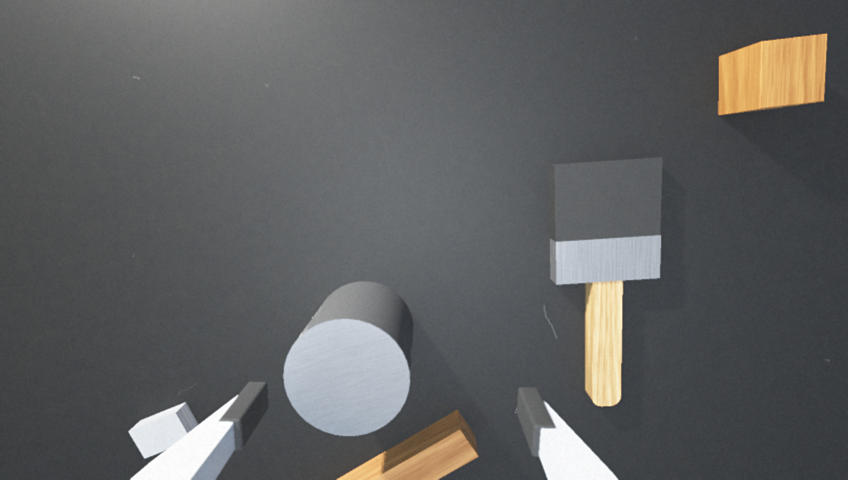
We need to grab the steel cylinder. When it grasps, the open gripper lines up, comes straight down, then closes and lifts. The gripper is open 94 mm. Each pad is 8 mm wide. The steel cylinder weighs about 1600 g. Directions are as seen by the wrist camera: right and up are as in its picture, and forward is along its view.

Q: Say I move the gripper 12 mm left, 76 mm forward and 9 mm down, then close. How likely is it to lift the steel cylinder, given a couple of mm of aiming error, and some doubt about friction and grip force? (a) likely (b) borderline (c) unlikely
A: b

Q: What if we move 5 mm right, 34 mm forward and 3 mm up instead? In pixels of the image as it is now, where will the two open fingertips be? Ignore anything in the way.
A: [305, 361] and [512, 366]

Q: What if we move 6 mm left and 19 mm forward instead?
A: [270, 379] and [493, 384]

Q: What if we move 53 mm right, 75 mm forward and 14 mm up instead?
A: [413, 322] and [584, 325]

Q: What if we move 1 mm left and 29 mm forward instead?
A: [289, 372] and [501, 376]

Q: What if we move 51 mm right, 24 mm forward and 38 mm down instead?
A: [406, 464] and [623, 469]

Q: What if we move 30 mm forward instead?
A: [292, 371] and [502, 375]

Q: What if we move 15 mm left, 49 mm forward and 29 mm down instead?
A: [274, 419] and [465, 423]

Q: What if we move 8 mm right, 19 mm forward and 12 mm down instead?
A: [303, 407] and [526, 411]
